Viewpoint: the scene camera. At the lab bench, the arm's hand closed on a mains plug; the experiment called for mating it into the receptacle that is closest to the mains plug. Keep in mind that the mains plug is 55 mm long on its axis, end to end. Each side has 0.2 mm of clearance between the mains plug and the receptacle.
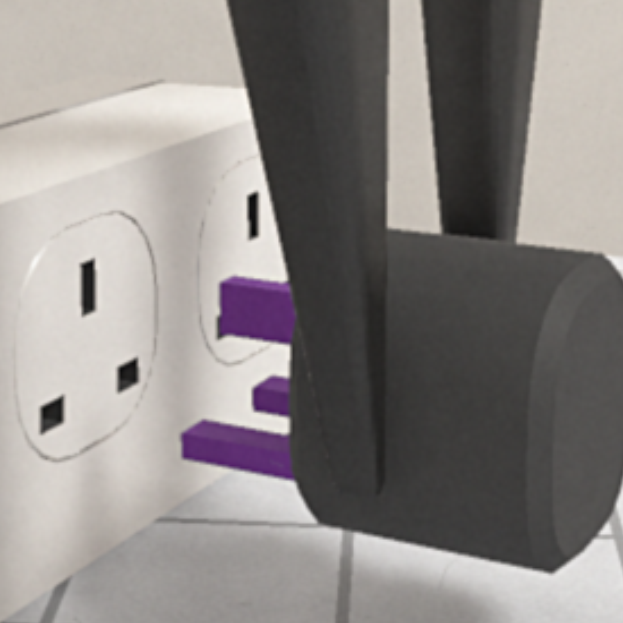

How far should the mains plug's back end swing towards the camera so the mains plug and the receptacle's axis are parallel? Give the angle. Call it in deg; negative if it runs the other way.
0

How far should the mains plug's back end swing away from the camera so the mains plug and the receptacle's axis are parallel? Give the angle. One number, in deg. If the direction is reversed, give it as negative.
0

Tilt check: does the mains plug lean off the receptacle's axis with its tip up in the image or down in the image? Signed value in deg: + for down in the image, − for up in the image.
-1

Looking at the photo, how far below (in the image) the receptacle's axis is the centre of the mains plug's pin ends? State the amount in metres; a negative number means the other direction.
-0.0003

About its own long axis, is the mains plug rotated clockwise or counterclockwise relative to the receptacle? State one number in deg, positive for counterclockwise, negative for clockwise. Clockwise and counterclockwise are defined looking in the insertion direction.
1
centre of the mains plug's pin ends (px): (224, 353)
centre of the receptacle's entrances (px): (89, 334)
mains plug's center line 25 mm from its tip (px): (382, 379)
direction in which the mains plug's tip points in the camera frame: [-0.84, -0.08, 0.54]
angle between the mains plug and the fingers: 92°
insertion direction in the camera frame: [-0.84, -0.06, 0.54]
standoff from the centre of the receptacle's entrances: 0.0229 m
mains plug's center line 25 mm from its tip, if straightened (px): (382, 377)
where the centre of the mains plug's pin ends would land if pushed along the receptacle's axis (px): (93, 333)
